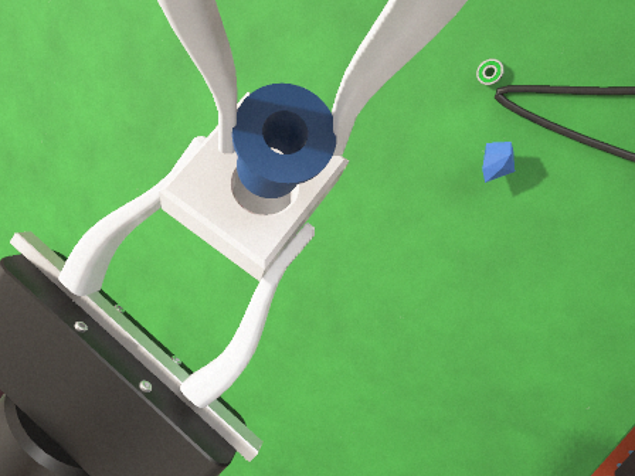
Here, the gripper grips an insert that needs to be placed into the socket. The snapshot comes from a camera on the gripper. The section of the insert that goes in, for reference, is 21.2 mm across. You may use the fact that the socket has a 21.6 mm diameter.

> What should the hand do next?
Swing the insert's tail end 4 deg to the left and 6 deg away from the viewer, pivoting on its leading end. Then slide it straight in.
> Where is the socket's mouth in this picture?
(264, 184)
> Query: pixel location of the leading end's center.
(269, 166)
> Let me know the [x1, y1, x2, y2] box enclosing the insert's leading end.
[236, 135, 302, 198]
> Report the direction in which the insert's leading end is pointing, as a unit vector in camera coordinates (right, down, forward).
[-0.09, 0.15, 0.98]
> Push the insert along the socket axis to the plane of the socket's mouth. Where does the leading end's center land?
(264, 184)
